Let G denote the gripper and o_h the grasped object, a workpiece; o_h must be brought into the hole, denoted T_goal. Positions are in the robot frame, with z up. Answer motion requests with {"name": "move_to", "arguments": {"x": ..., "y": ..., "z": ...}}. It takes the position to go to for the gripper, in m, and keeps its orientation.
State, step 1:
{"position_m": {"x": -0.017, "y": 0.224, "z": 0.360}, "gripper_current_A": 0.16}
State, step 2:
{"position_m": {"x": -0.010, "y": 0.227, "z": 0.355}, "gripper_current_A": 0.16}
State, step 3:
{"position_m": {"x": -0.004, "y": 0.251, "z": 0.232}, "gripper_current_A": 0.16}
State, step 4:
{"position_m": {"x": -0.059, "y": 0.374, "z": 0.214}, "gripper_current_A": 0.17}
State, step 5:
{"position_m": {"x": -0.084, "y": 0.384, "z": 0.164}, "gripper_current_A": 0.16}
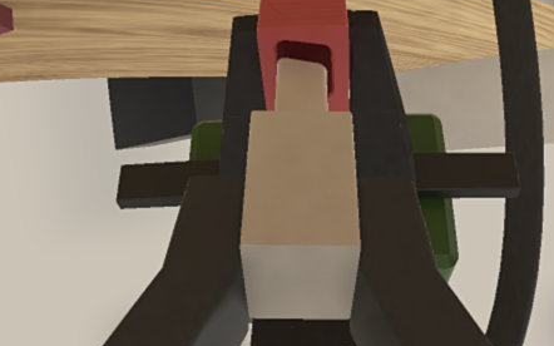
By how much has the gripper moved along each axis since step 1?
{"x": -0.067, "y": 0.160, "z": -0.196}
